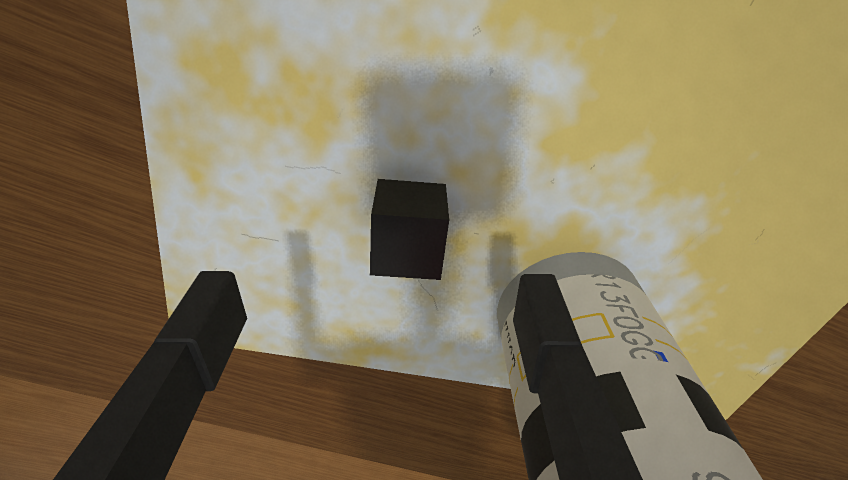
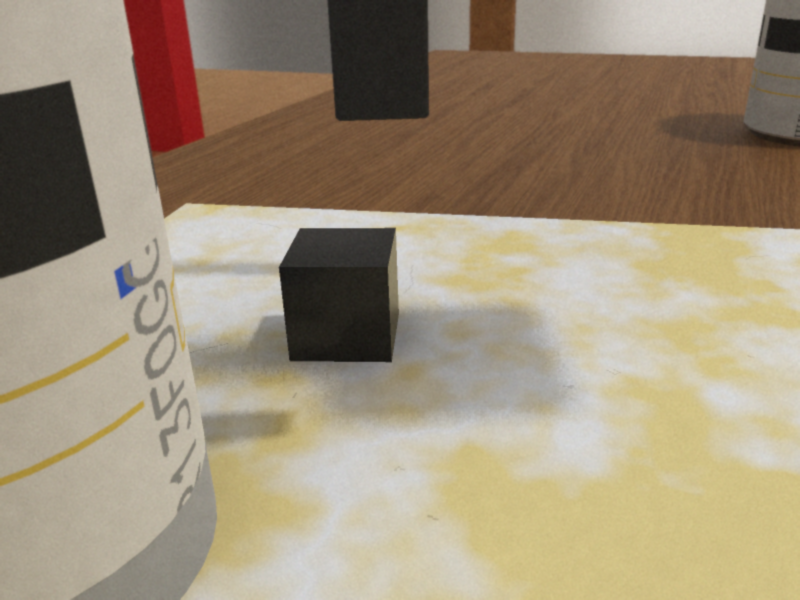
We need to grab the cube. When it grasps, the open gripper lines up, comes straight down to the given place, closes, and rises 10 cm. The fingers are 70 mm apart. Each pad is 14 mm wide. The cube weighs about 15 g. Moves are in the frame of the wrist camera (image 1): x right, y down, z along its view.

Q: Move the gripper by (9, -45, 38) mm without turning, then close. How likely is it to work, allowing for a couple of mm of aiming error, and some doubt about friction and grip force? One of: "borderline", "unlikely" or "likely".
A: unlikely
